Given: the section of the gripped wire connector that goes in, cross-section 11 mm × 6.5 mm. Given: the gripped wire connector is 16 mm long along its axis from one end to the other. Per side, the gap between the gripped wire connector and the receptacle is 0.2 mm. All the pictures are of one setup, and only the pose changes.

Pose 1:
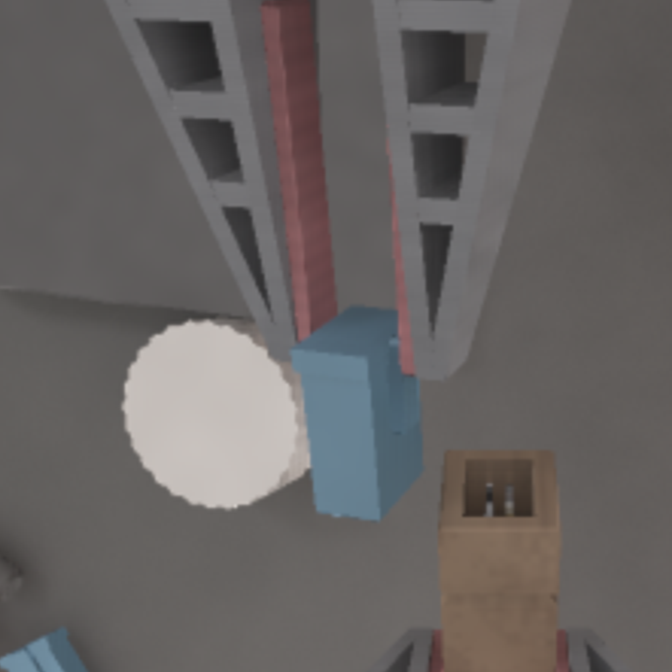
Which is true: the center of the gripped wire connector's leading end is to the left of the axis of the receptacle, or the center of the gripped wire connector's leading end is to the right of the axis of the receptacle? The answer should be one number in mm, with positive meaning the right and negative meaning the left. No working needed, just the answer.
-12.5
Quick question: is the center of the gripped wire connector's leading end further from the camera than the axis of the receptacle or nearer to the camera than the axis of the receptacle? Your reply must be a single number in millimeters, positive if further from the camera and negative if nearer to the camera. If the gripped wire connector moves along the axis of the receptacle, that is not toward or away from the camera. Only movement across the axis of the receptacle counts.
-1.3
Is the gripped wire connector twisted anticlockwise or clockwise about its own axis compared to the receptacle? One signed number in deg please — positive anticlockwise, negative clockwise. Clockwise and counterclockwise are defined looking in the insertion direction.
-18
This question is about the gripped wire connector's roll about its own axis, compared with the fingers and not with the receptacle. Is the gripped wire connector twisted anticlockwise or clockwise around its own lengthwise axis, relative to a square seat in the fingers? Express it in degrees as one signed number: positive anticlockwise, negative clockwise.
0
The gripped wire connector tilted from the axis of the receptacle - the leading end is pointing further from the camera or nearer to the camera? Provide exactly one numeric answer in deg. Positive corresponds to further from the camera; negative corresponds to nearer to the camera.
-3
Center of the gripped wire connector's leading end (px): [371, 493]

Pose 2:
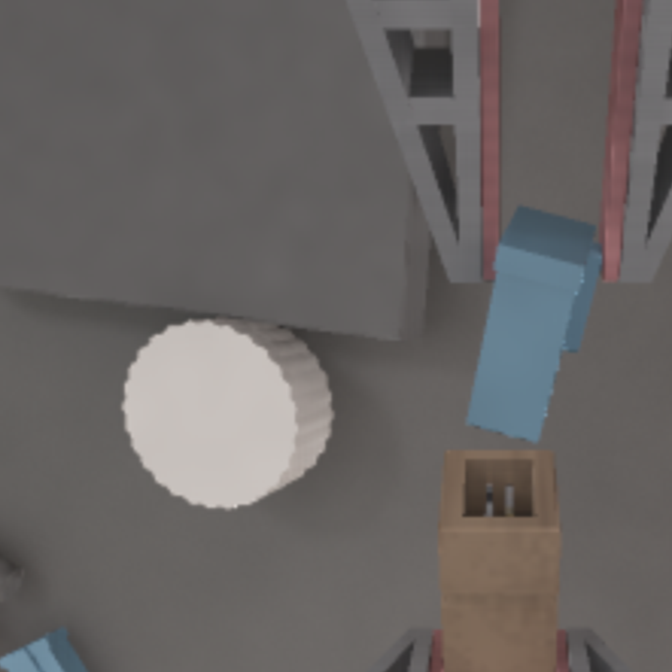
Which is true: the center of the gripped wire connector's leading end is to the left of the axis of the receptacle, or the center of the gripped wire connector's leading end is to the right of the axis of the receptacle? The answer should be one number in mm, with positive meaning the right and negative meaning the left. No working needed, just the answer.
1.0
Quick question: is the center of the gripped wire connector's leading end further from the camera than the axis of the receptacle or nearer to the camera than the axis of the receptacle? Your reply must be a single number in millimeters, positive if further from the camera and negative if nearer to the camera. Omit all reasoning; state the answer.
-2.3
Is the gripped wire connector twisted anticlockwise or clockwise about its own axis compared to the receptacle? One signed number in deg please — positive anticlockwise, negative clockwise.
-8
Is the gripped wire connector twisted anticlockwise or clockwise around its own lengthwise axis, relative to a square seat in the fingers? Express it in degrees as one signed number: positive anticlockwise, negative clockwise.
-8
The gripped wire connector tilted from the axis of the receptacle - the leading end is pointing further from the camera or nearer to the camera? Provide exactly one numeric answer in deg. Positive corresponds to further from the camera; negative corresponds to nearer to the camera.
-1
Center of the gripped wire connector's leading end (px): [510, 410]

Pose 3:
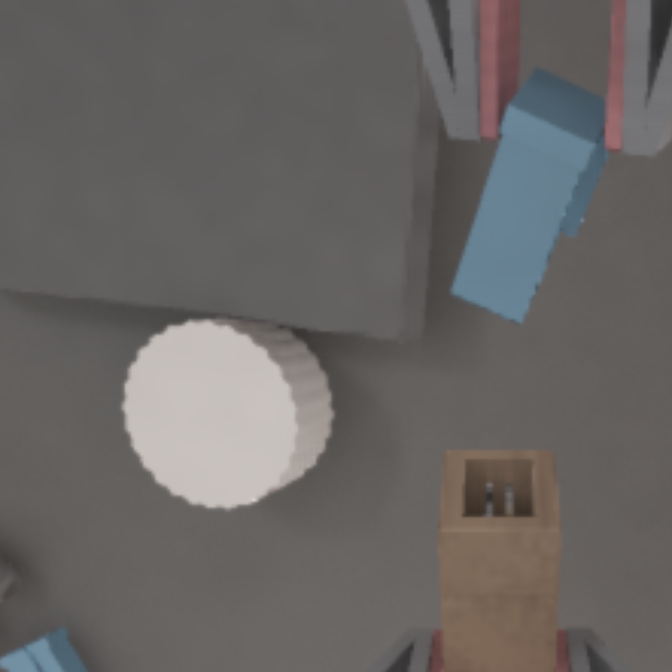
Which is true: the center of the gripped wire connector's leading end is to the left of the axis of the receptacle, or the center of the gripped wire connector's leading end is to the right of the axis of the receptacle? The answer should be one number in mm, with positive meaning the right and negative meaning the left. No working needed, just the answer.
-0.1
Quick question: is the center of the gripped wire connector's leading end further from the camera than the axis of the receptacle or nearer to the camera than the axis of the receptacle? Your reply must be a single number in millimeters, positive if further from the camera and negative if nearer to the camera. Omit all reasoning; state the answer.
1.6
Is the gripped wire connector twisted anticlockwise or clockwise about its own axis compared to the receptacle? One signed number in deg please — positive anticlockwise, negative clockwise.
-11
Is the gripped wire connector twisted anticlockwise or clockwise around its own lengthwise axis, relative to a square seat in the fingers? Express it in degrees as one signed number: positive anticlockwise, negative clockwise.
9
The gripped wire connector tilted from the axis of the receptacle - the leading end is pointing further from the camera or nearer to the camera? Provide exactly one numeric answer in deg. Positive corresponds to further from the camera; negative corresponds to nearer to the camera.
6
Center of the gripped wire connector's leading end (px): [497, 286]

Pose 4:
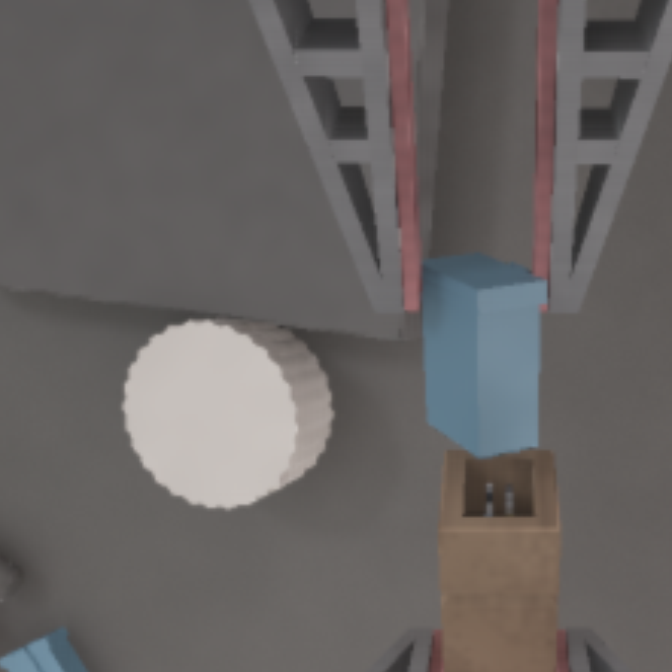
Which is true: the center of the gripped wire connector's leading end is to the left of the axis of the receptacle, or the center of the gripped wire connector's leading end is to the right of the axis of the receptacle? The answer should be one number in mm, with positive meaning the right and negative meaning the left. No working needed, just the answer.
-1.8
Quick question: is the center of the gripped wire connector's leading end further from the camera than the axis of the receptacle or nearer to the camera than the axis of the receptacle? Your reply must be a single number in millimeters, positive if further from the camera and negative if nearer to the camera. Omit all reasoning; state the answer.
4.0
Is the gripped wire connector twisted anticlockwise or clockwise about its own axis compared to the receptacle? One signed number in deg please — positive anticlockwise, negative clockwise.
30
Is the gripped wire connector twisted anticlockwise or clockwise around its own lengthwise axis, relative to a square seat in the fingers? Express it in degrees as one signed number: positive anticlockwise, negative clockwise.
30
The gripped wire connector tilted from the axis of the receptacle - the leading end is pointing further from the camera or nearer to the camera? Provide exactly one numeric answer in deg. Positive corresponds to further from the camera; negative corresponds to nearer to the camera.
-5
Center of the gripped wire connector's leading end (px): [481, 436]

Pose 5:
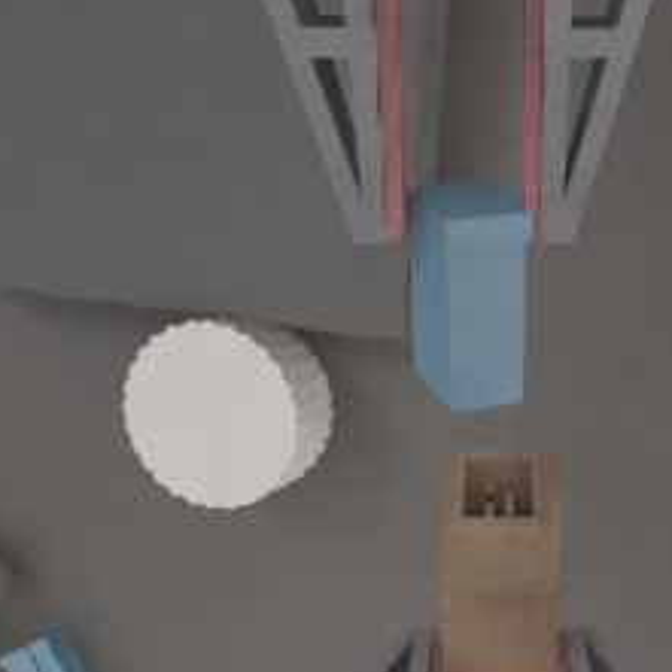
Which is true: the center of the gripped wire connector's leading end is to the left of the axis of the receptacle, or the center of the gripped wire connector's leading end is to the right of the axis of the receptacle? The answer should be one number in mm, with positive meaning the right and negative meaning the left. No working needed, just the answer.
-2.9
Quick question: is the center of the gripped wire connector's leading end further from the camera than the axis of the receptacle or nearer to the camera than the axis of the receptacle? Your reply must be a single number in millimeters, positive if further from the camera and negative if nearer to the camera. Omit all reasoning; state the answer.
-2.5
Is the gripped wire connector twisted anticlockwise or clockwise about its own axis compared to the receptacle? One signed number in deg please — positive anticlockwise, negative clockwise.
20
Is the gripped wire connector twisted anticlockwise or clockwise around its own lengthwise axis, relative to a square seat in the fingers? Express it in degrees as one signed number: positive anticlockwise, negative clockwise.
20
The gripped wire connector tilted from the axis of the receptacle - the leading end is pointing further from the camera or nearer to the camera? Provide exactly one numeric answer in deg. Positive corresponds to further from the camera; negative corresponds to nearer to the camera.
-3
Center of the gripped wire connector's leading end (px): [467, 388]

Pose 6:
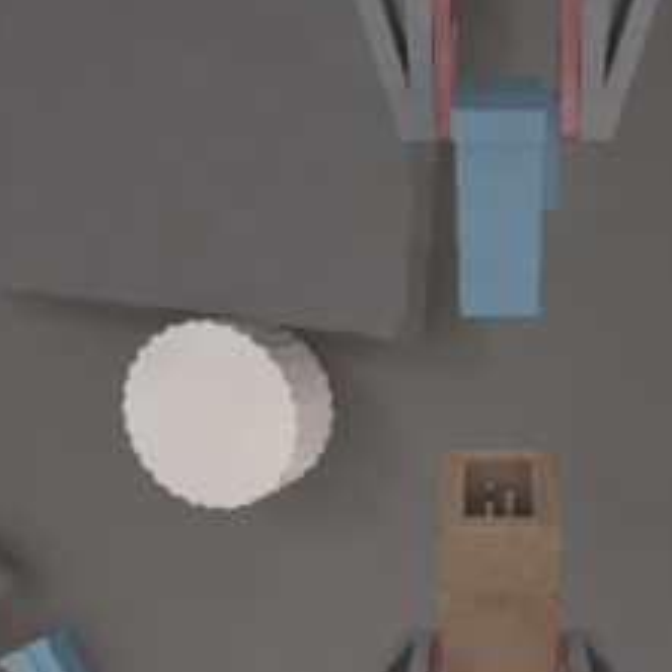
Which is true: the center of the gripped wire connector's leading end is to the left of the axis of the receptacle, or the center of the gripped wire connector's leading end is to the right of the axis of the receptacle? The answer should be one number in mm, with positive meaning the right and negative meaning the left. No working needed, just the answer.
0.0
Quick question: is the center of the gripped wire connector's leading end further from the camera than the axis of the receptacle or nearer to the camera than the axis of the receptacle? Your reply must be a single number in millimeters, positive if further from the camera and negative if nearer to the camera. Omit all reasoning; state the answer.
0.0
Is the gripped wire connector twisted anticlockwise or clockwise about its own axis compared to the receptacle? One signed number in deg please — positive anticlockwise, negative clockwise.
0
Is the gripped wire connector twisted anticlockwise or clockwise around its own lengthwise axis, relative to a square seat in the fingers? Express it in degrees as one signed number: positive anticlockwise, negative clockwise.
0
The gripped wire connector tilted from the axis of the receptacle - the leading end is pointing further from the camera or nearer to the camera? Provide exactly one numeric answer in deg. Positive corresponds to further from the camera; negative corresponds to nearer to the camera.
0
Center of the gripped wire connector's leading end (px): [499, 296]

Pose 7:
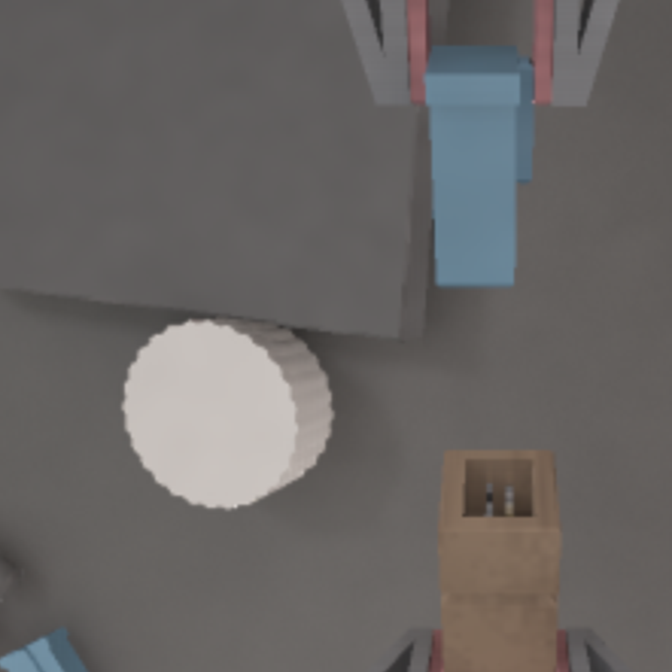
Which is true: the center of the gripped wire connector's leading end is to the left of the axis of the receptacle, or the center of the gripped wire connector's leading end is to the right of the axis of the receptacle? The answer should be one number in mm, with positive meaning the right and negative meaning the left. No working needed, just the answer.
-1.9
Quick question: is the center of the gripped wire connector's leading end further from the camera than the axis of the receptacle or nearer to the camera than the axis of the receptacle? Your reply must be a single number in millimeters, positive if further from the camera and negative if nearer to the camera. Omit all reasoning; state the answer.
1.7
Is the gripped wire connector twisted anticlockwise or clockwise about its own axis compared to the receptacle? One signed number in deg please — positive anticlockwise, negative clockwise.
0
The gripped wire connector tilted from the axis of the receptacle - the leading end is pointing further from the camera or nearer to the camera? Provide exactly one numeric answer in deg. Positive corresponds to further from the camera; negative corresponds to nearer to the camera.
0
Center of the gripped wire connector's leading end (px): [476, 266]

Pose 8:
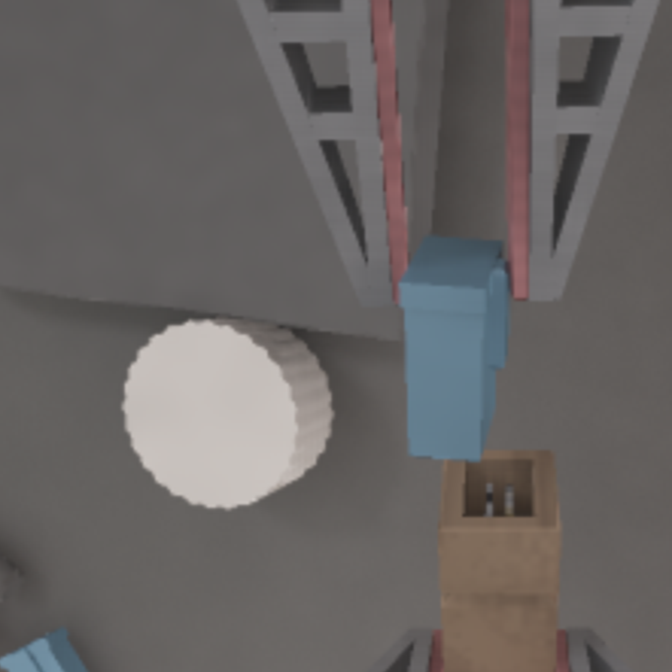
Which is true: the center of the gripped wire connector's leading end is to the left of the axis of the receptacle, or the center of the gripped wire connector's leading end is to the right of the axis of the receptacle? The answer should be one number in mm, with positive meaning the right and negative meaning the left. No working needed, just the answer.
-4.3
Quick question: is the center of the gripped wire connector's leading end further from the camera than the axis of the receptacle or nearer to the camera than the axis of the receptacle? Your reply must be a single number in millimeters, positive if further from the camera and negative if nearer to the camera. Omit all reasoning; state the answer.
-1.4
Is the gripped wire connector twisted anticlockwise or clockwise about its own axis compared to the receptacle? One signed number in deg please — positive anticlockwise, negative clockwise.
-7
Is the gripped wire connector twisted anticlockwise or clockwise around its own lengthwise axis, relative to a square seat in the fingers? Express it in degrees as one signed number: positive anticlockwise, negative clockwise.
-11
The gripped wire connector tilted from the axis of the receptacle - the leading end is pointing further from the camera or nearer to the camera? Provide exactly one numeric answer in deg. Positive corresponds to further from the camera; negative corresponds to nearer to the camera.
0
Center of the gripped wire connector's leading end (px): [453, 433]
